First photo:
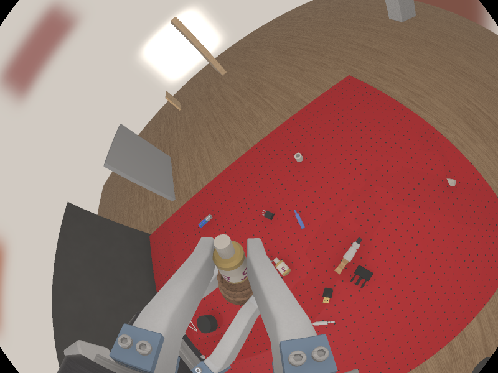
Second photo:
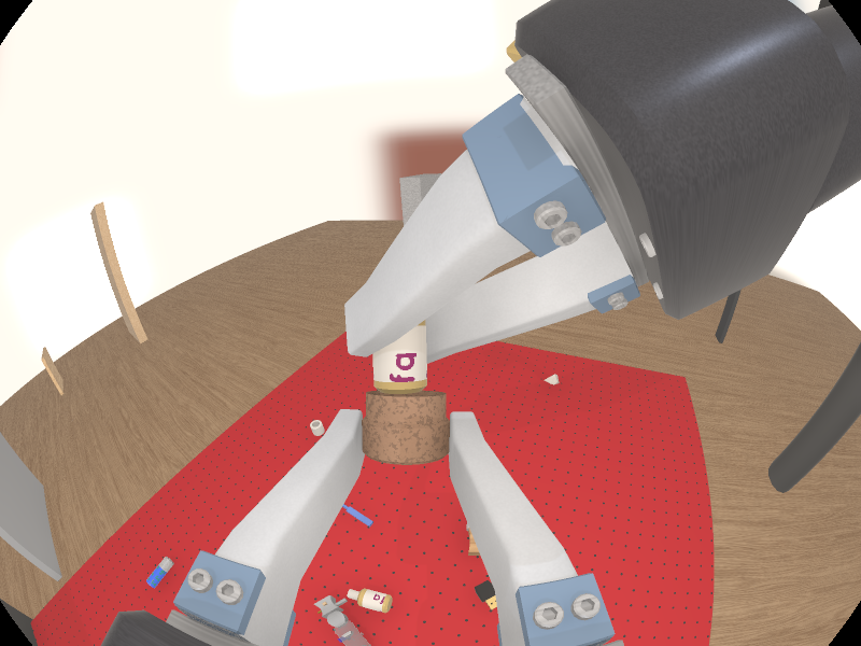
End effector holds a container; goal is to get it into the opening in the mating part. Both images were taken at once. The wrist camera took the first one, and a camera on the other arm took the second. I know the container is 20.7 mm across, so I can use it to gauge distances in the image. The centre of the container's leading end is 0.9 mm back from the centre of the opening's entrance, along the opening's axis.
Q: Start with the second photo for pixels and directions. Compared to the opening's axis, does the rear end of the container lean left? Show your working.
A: Leading end at (400, 390)
10 mm back along its center line: (400, 364)
If it were straight, that would be at (401, 364)
The difference has a component of 1.1 px left
At about 2.58 px/mm, that's 1.1 / 2.58 = 0.4 mm
Its rear end leans asin(0.4 / 10) = 2° that way, so its leading end points right
Answer: yes
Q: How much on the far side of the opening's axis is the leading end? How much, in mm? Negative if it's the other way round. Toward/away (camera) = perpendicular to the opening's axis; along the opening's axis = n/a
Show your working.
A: The second photo: leading end at (400, 390), opening at (406, 393)
The first photo: leading end at (236, 272), opening at (237, 275)
Let g be the gap along the axis, d the offset away from the second photo's camera, and s the offset to the right in the second photo
s ≈ -2.0 mm
In the second photo it looks 1.0 mm out along the axis: 1.0 g + 0.09 d = 1.0
In the first photo it looks -0.1 mm across the axis (right is positive): 0.82 d + 0.57 s = -0.1
Solving: g = 0.9 mm, d = 1.3 mm
Answer: 1.3
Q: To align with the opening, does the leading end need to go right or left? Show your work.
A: Leading end at (400, 390), opening at (406, 393)
Gap along the axis ≈ 0.9 mm
Pushed straight in, it lands at (400, 392)
Its miss has a component of 5.1 px left
Scale that way ≈ 2.59 px/mm
Offset = 5.1 / 2.59 = 2.0 mm
Answer: right
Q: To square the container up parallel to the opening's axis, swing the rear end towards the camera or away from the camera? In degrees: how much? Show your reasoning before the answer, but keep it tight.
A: If it were straight, the container would be seen about 86° from end-on
It's seen about 80° from end-on
Its rear end leans 86 - 80 = 6° towards the camera, so its leading end points away from the camera
Answer: away, 6°
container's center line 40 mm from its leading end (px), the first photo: (223, 244)
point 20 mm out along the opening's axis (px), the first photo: (234, 262)
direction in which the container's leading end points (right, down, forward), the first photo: [0.14, 0.77, 0.62]
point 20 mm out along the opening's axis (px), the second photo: (406, 341)
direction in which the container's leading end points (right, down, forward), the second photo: [0.03, 1.00, -0.04]
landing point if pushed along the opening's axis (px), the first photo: (236, 273)
